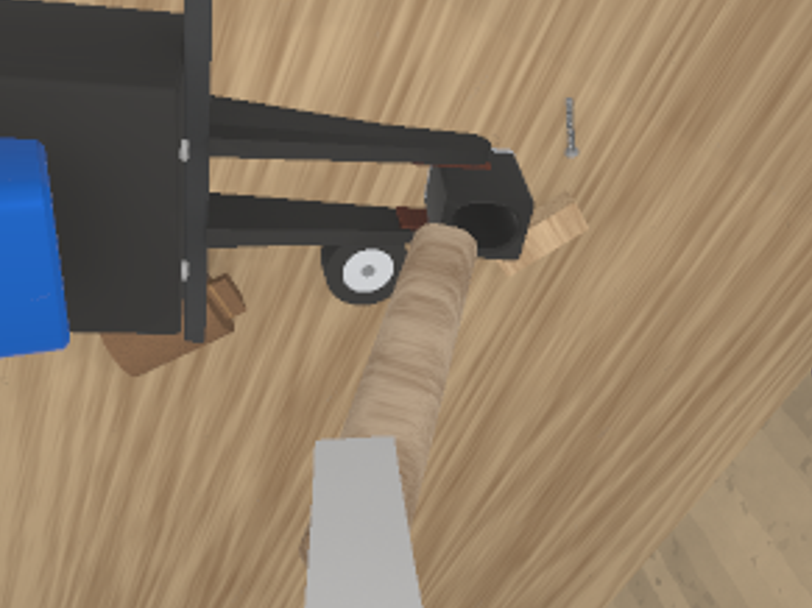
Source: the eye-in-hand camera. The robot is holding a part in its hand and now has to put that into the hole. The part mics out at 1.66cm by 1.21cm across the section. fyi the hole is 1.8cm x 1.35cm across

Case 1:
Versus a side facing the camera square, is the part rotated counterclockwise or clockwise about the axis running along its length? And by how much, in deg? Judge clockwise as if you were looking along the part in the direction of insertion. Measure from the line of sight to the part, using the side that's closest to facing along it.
counterclockwise, 4 degrees
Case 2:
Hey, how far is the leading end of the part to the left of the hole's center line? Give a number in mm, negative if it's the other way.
+10.6
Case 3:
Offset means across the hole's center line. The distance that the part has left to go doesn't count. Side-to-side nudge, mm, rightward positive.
10.6 mm
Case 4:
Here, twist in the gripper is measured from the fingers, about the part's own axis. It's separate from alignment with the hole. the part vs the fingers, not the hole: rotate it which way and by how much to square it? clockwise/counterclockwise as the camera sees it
counterclockwise, 9°
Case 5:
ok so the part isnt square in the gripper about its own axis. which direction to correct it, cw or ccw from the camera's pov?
ccw
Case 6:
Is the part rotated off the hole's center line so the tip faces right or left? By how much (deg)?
right, 15 degrees
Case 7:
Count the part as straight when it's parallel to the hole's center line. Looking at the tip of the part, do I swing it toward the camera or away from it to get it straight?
Toward
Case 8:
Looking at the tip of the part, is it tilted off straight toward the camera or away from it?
Away
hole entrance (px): (484, 228)
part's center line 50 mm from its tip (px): (408, 366)
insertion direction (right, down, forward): [-0.05, -0.59, 0.80]
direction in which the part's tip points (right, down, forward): [0.22, -0.56, 0.80]
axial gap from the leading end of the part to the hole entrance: 6.2 mm
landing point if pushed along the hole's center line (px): (442, 231)
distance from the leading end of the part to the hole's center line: 10.9 mm
